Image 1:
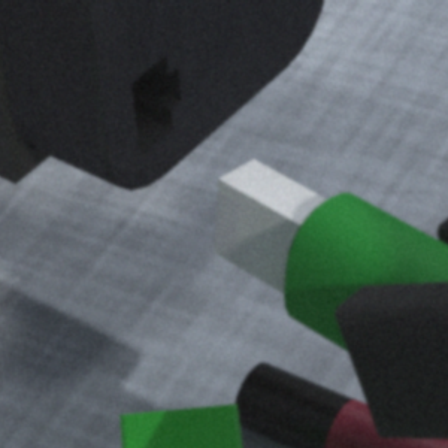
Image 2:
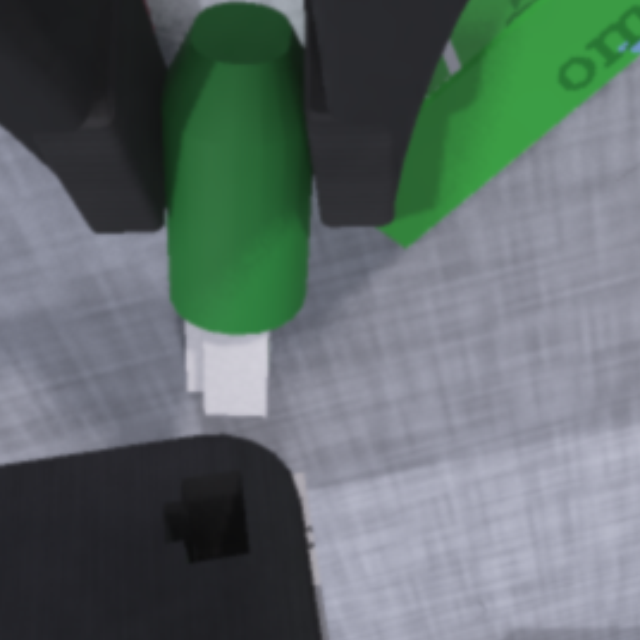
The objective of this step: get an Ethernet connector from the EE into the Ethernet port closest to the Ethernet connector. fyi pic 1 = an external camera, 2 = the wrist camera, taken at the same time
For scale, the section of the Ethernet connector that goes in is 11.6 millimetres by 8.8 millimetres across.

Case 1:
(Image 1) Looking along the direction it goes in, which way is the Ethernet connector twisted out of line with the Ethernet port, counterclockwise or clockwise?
It's twisted 8° clockwise out of line.
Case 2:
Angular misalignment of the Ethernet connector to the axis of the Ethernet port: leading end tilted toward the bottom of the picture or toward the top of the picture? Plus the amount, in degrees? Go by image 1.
5 deg up
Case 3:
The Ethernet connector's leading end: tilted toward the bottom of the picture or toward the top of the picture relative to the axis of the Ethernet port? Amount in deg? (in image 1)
5 deg up
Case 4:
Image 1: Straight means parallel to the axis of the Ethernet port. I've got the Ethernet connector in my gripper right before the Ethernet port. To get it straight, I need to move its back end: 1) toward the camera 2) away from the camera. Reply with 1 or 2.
2
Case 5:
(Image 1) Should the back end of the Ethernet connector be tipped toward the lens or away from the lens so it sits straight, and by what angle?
Away from the lens, 4°
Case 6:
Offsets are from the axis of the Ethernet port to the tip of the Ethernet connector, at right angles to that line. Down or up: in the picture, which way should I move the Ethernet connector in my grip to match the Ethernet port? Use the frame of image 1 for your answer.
up
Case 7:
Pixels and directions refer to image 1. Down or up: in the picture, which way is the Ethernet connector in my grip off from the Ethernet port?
down
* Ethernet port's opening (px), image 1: [152, 106]
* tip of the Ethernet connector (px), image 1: [232, 205]
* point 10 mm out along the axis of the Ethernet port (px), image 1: [212, 132]
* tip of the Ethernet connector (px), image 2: [238, 378]
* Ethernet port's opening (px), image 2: [214, 515]
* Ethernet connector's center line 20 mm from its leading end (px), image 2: [240, 242]
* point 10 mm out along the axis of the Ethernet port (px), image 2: [203, 461]
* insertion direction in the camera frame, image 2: [0.01, 0.75, 0.67]
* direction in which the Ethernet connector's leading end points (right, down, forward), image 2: [-0.10, 0.76, 0.64]
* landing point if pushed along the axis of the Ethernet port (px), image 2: [253, 470]
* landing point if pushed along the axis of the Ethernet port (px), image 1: [132, 160]
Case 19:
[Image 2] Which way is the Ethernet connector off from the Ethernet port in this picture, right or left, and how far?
Right, 5.5 mm
